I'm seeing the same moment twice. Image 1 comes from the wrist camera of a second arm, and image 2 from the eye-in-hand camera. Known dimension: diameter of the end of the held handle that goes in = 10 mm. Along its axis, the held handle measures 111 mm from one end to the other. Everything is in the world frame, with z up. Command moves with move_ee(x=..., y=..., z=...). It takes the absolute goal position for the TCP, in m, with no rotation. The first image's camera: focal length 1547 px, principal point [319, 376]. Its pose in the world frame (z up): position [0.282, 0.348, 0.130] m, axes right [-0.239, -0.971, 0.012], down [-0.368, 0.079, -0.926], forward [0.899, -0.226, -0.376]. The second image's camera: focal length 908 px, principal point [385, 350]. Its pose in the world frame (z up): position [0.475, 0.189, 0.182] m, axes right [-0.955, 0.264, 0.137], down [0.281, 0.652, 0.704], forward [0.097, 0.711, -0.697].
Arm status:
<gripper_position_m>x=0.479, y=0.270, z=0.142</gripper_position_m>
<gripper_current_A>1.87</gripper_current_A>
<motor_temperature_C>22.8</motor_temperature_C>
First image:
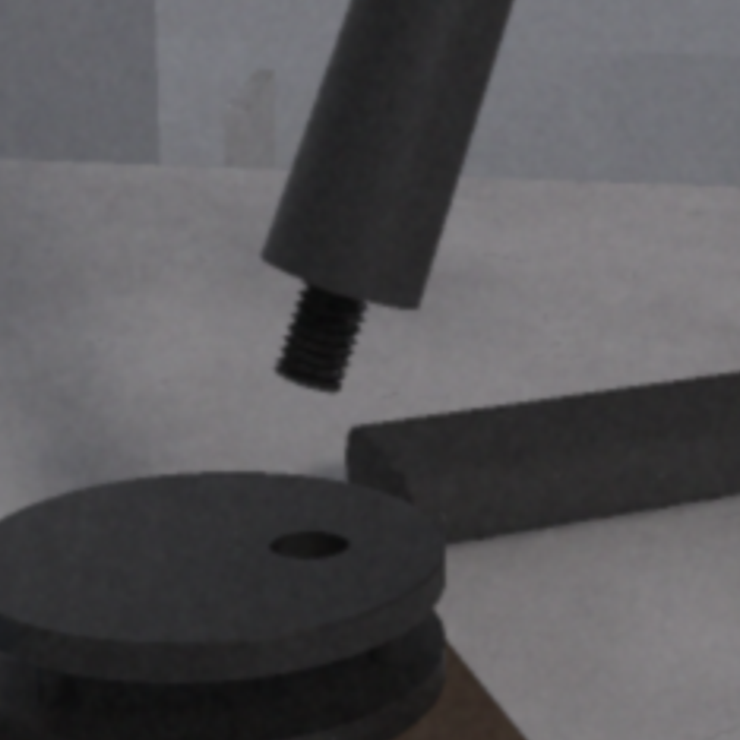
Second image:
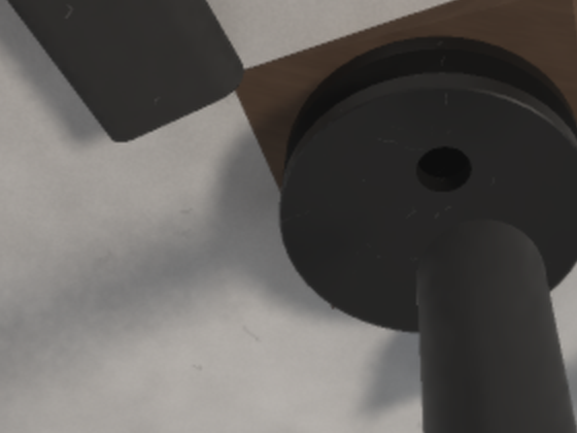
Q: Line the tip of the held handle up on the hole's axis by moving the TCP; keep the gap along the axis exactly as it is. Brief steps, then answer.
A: Now at x=0.479, y=0.270, z=0.142
Move by x=0.005, y=-0.001, z=-0.001
x: 0.479 + 0.005 = 0.484
y: 0.270 - 0.001 = 0.269
z: 0.142 - 0.001 = 0.141
Answer: move_ee(x=0.484, y=0.269, z=0.141)

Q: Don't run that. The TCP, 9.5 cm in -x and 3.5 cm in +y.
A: move_ee(x=0.384, y=0.305, z=0.142)

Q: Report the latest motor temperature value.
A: 22.8 C
